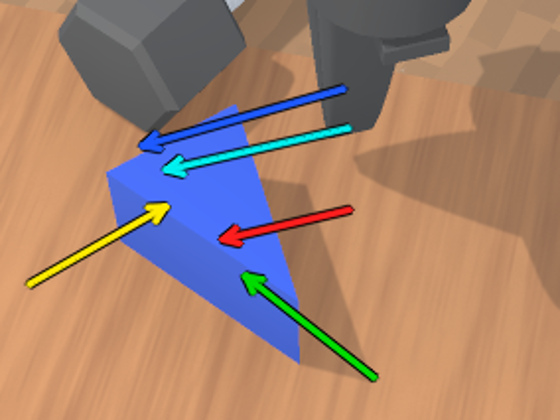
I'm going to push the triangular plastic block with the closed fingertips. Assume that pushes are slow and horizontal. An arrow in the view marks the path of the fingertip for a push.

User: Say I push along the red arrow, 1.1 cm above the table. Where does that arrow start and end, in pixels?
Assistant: From (349, 209) to (222, 239)

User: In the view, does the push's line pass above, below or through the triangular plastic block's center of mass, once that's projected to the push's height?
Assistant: Through it

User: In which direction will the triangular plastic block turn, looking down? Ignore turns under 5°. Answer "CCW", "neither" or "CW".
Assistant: neither
